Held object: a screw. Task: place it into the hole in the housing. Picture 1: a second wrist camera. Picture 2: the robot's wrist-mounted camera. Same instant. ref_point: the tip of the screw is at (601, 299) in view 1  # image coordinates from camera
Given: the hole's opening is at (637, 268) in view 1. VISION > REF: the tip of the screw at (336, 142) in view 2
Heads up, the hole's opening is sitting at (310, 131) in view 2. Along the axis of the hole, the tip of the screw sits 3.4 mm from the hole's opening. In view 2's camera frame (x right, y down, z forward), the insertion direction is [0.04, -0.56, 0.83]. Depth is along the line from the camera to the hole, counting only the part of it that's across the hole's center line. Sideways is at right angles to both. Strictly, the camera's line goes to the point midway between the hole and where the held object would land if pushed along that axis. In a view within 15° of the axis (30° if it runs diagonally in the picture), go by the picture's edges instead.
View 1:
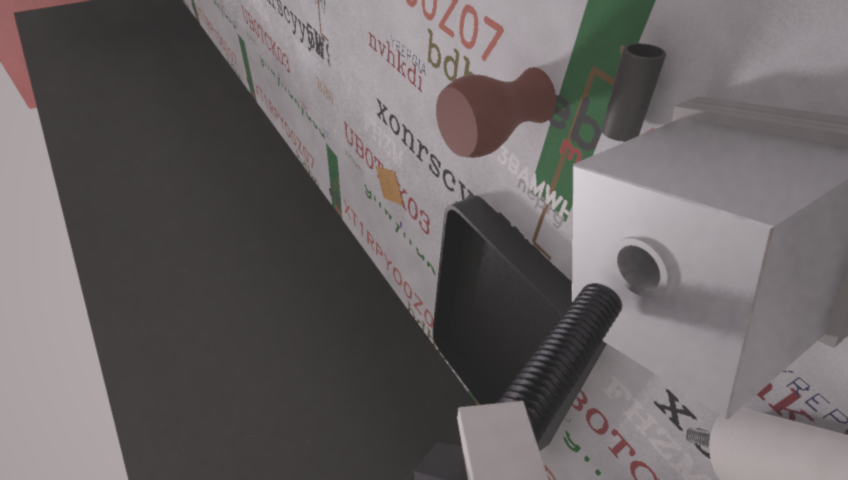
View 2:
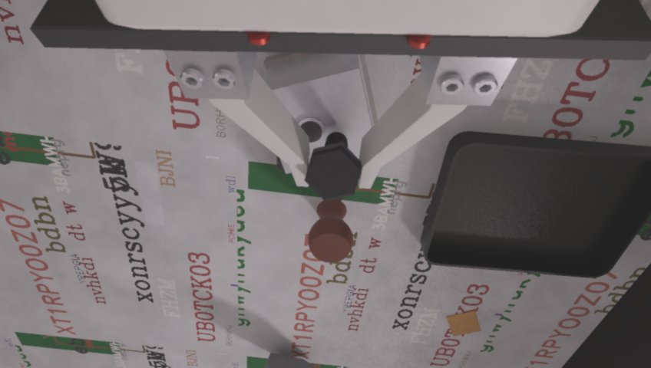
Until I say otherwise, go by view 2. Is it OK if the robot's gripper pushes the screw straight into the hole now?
Not yet. Tilt the screw's back end 2° to the right and 18° further from the camera, pivoting on its tip. Move the screw 14 mm to the left and 3 mm nearer to the camera. Then push it straight in.
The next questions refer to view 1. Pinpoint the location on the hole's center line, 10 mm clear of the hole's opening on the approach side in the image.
(611, 284)
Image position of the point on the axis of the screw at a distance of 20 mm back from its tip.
(569, 346)
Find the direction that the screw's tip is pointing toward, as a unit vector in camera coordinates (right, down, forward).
[0.62, -0.52, 0.58]
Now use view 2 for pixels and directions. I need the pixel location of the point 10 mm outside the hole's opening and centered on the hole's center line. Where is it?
(309, 140)
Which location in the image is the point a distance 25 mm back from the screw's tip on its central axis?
(335, 151)
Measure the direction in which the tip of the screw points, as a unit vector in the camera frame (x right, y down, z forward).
[0.05, -0.27, 0.96]
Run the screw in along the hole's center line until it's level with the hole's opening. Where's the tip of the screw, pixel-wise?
(336, 139)
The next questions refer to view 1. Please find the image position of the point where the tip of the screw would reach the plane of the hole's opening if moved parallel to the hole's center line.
(610, 294)
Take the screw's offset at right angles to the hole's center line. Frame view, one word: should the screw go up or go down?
up
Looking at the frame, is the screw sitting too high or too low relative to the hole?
Too low
